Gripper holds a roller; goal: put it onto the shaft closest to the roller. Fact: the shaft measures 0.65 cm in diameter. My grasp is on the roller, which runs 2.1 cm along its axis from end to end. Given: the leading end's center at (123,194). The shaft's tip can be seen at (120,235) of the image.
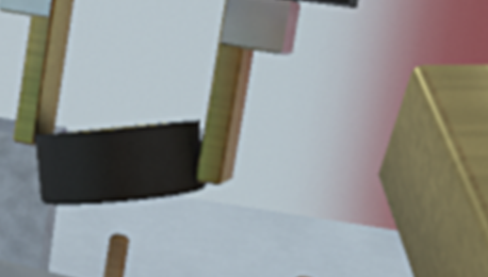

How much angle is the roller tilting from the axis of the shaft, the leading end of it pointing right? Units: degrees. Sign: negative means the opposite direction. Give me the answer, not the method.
+15

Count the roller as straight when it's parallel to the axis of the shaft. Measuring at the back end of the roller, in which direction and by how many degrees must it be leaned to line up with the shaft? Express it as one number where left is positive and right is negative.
-15°

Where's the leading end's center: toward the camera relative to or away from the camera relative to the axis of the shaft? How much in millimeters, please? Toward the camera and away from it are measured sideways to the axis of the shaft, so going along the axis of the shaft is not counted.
Hard to tell from this view: probably between 9.0 mm toward and 5.0 mm away. I'd look again from closer, or from another side.

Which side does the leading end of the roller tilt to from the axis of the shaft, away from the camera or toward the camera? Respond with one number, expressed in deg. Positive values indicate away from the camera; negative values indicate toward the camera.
-5

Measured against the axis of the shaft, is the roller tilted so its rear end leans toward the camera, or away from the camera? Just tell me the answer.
away

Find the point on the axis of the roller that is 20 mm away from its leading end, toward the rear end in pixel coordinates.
(117,130)

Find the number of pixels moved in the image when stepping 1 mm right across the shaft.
3.2

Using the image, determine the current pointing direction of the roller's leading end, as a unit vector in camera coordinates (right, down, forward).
[0.09, 1.00, -0.03]

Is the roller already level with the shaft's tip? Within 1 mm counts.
no

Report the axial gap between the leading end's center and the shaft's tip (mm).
13.2 mm

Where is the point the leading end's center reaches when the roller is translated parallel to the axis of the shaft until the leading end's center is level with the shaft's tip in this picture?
(116,236)

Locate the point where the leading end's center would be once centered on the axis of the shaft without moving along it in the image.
(126,194)

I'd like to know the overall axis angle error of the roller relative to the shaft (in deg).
15 degrees

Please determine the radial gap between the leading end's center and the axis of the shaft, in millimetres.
2.8 mm
